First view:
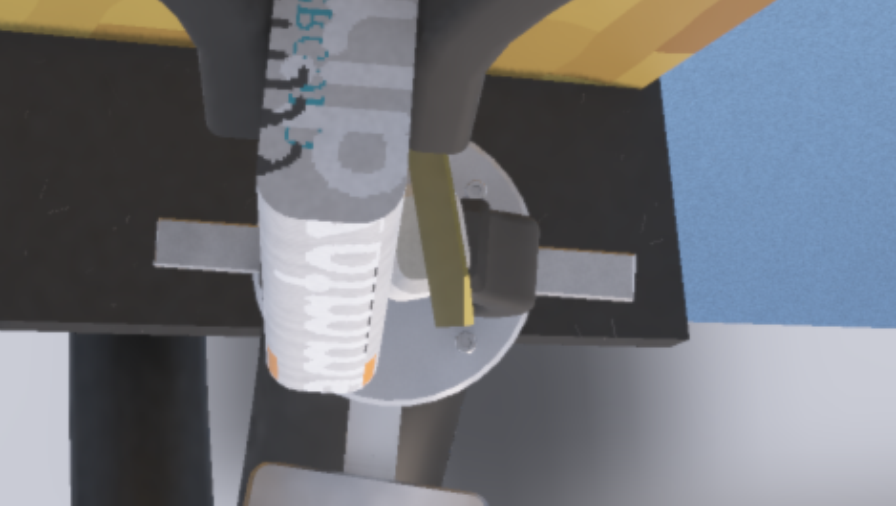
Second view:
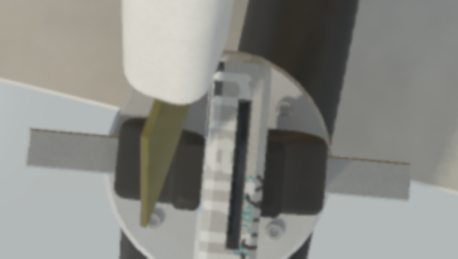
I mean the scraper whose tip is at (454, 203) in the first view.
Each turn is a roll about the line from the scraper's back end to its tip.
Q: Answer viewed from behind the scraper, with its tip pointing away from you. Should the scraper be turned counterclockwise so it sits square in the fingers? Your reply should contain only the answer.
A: yes

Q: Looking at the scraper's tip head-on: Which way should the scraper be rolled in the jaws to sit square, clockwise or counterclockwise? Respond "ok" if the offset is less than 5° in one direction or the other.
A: clockwise

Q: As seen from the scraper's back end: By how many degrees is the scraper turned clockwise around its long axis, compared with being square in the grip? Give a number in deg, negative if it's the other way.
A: 14

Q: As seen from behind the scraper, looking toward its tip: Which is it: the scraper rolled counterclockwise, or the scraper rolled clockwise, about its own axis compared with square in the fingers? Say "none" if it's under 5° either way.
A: clockwise
